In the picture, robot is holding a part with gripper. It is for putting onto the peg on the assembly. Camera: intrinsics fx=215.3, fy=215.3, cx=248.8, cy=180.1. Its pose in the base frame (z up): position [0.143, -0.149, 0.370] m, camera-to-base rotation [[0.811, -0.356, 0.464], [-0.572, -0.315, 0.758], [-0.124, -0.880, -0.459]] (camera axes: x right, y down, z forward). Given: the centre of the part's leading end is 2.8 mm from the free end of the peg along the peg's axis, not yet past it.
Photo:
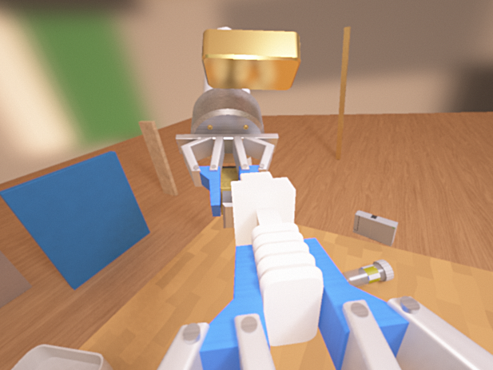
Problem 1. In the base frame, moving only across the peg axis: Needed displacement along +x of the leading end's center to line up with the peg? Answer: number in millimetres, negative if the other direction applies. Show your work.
Move right ≈ -21.2 mm, along [0.88, -0.48, 0.00]
Move farther from the camera ≈ 19.1 mm, along [-0.03, -0.06, -1.00]
x: -21.2 × 0.88 + 19.1 × -0.03 = -19.2 mm
So: -19.2

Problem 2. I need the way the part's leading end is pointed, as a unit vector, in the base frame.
[0.48, 0.88, -0.06]

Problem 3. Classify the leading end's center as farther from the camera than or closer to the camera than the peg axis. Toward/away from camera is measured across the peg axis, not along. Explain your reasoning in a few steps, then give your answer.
Leading end at x=255, y=192, peg at x=231, y=217
Gap along the axis ≈ 2.8 mm
Pushed straight on, it lands at x=255, y=191
Its miss has a component of 21.8 px closer to the camera
Scale that way ≈ 1.14 px/mm
Offset = 21.8 / 1.14 = 19.1 mm
So: closer

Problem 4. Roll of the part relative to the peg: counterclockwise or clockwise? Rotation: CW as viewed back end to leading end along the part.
counterclockwise

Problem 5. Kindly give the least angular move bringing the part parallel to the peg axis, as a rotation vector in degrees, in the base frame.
[0, 0, 0]

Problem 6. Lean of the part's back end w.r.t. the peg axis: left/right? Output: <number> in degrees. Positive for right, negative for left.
0

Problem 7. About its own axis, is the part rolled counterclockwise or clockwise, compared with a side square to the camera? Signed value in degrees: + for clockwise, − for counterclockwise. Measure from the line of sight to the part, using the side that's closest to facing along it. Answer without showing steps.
14
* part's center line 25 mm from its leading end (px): x=260, y=210
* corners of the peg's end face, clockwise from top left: x=225, y=206, x=236, y=206, x=237, y=227, x=225, y=227
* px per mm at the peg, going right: 1.3
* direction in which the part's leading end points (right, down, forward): [-0.11, -0.39, 0.92]
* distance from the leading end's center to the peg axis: 28.6 mm
